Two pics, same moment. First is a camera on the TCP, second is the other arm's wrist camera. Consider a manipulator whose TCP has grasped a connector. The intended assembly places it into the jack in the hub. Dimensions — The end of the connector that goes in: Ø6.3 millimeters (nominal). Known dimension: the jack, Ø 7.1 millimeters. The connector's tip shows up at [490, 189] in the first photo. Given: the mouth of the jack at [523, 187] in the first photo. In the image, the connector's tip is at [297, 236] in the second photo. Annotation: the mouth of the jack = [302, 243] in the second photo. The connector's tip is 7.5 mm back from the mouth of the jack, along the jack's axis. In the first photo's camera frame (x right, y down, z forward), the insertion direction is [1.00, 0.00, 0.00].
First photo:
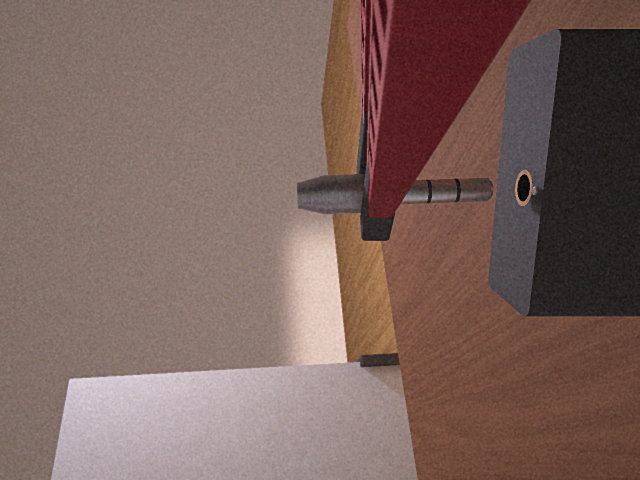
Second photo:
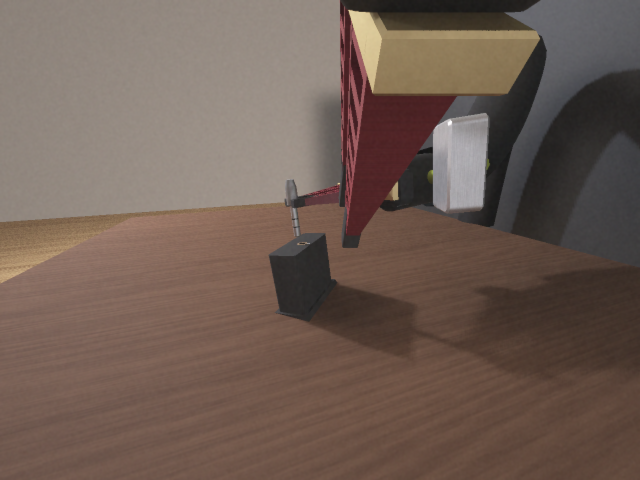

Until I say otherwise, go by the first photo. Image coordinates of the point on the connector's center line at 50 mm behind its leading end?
[303, 195]

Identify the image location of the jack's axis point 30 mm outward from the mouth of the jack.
[408, 187]

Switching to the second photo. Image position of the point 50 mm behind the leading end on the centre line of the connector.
[289, 181]

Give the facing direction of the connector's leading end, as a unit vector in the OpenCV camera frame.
[0.11, 0.94, 0.31]

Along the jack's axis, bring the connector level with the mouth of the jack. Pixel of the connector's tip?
[298, 243]

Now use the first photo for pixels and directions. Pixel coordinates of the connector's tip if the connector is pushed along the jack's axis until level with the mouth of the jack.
[517, 189]

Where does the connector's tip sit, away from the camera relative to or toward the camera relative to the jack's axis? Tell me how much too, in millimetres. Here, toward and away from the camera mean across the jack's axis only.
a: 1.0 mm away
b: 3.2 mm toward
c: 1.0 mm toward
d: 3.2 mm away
d

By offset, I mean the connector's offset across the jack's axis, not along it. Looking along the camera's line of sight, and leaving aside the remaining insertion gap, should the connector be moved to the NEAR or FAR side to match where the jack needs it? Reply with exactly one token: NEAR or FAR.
NEAR

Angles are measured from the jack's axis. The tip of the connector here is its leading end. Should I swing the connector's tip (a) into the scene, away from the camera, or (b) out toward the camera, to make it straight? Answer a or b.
b

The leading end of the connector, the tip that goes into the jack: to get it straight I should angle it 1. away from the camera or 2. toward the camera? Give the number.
2

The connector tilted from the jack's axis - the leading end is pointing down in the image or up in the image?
up

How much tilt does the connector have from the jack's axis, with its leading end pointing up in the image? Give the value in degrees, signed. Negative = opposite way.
2

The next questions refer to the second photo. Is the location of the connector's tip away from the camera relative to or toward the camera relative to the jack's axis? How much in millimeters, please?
away, 0.9 mm

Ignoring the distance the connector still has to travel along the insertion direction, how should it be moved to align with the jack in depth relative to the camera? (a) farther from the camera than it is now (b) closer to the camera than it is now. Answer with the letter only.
b
